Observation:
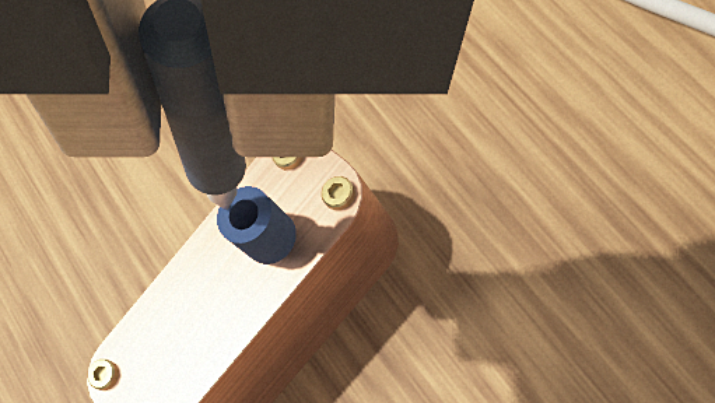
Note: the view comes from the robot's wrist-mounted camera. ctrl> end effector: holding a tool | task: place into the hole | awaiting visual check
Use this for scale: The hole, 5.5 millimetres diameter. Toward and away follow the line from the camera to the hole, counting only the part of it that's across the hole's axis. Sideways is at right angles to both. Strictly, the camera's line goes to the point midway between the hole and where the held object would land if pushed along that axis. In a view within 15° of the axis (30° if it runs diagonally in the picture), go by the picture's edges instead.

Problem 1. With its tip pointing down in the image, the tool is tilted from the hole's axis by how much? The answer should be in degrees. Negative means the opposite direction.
13
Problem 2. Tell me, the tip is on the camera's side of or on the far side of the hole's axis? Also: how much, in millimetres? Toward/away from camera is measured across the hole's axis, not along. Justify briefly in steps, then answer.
Tip at (226, 208), hole at (243, 214)
Gap along the axis ≈ 0.3 mm
Pushed straight in, it lands at (227, 208)
Its miss has a component of 16.4 px away from the camera
Scale that way ≈ 4.98 px/mm
Offset = 16.4 / 4.98 = 3.3 mm
So: Far side, 3.3 mm
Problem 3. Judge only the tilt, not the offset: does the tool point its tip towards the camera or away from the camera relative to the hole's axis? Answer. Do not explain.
Away
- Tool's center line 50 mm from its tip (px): (182, 40)
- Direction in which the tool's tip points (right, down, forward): [0.00, 0.20, 0.98]
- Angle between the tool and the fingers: 0°
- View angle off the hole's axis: 34°
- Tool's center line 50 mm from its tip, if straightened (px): (37, 48)
